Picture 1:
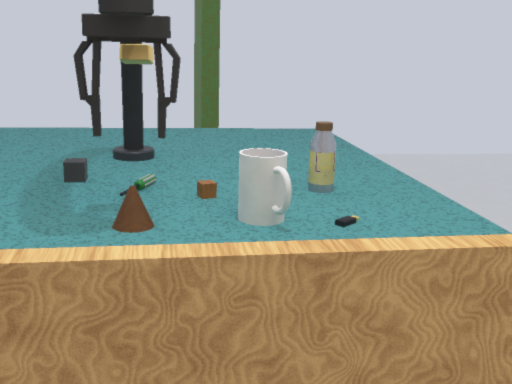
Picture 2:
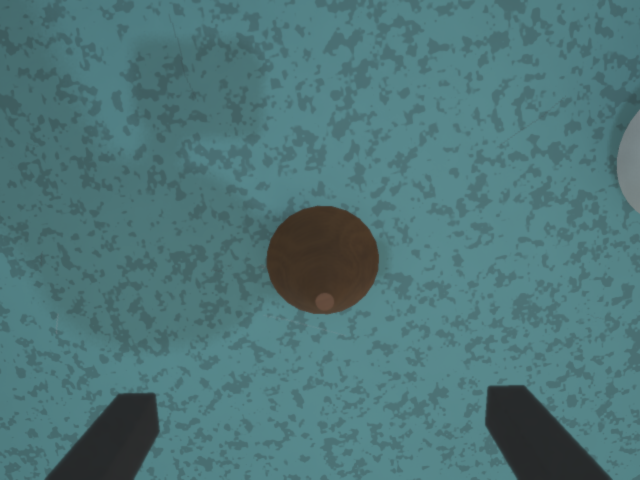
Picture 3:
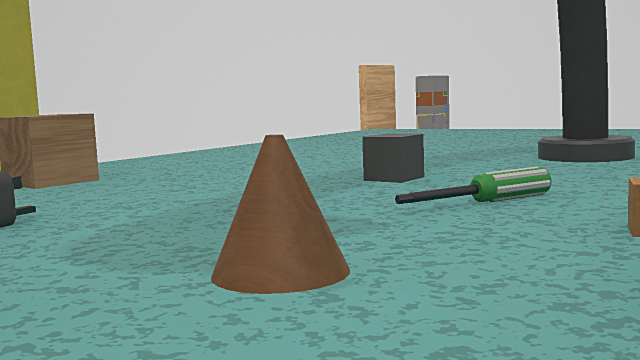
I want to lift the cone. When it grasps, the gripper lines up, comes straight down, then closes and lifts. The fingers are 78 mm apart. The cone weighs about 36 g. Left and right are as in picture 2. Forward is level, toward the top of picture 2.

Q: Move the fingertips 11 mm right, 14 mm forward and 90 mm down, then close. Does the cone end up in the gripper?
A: No
